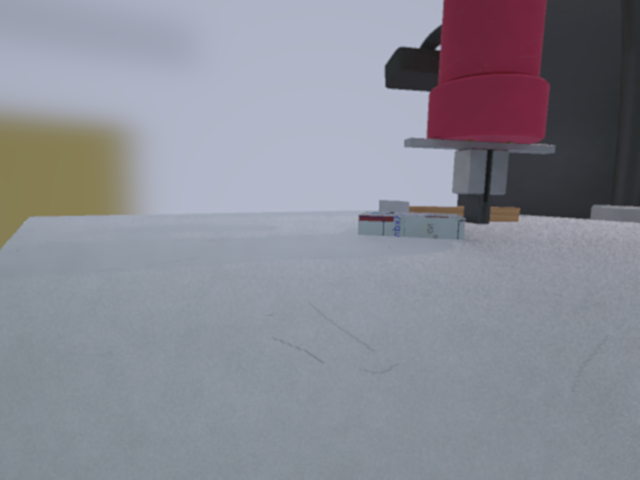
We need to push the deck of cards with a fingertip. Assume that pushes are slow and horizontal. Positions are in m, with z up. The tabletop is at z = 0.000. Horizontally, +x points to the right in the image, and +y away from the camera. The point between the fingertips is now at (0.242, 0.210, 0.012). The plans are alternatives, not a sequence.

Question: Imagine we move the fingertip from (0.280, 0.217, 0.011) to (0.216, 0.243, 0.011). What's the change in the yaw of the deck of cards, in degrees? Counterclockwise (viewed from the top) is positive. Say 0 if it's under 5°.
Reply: 19

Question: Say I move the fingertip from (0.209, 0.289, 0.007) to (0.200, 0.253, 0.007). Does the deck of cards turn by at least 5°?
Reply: No

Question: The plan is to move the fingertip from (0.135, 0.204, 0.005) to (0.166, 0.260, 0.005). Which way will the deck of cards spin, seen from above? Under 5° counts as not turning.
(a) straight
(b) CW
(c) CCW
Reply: b

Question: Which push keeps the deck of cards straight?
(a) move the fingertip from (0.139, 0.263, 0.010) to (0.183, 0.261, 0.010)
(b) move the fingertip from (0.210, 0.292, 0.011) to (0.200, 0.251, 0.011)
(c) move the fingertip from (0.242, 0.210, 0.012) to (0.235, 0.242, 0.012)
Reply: (b)

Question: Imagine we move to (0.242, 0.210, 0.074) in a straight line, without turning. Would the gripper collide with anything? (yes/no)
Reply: no

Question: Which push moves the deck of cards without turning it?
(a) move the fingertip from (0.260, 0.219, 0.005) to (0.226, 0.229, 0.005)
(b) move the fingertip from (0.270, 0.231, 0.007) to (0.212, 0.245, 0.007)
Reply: (a)

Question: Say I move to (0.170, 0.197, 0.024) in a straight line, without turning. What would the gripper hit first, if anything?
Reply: The deck of cards

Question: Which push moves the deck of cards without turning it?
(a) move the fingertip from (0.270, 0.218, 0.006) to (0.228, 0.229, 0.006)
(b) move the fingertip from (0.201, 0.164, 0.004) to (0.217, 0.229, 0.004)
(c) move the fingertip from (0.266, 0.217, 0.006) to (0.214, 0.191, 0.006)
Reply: (a)

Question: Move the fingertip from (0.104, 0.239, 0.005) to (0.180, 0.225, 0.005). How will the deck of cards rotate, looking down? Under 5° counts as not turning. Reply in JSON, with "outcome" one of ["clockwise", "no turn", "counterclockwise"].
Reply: {"outcome": "counterclockwise"}

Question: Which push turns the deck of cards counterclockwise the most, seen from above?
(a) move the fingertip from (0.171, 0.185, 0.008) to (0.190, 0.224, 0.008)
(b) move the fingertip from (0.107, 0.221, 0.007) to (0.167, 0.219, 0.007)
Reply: (b)

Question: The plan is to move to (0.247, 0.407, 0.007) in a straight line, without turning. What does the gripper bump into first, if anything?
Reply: The deck of cards
